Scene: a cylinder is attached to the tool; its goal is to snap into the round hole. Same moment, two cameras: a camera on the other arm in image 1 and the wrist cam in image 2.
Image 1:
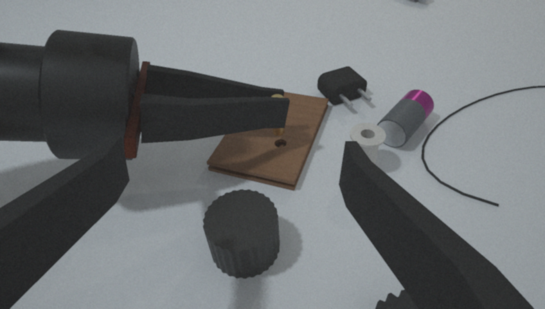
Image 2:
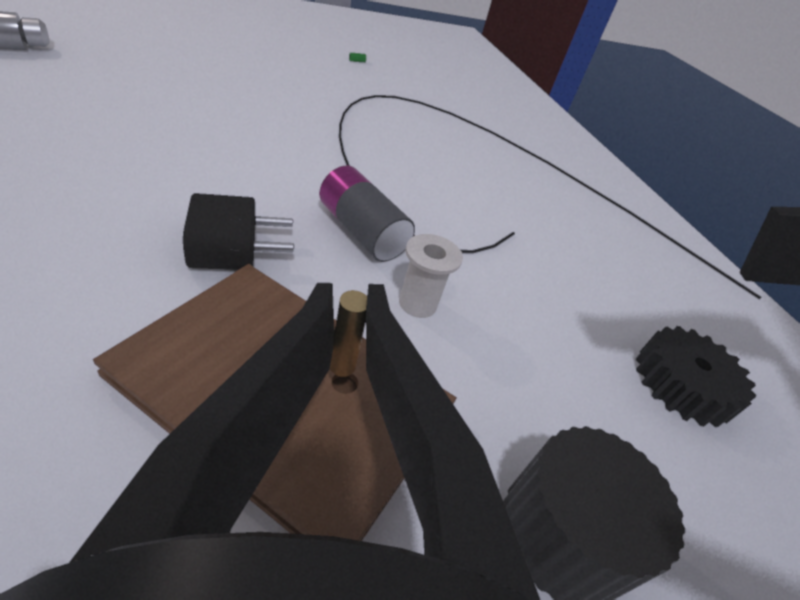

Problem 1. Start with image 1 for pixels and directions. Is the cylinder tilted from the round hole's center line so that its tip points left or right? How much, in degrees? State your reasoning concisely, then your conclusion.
Tip at [278, 131]
10 mm back along its center line: [278, 121]
If it were straight, that would be at [278, 121]
The difference has a component of 0.0 px right
At about 1.34 px/mm, that's 0.0 / 1.34 = 0.0 mm
Its top leans asin(0.0 / 10) = 0° that way
=> 0°
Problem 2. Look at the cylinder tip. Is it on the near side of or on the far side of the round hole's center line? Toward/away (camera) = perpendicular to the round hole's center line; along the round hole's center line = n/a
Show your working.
Image 1: tip at [278, 131], round hole at [280, 143]
Image 2: tip at [342, 365], round hole at [345, 382]
Let g be the gap along the axis, d the offset away from image 1's camera, and s the offset to the right in image 1
s ≈ -1.0 mm
In image 1 it looks 8.7 mm out along the axis: 0.74 g + 0.67 d = 8.7
In image 2 it looks -2.0 mm across the axis (right is positive): -0.99 d + 0.12 s = -2.0
Solving: g = 10.0 mm, d = 1.9 mm
=> far side
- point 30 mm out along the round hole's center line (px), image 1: [279, 112]
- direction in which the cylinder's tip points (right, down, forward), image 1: [0.05, 0.73, 0.68]
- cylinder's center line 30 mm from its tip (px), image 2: [354, 304]
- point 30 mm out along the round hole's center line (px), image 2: [356, 326]
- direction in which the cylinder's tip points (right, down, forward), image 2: [-0.20, 0.71, 0.68]
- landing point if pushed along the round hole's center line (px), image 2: [339, 383]
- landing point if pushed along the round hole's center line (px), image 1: [279, 141]
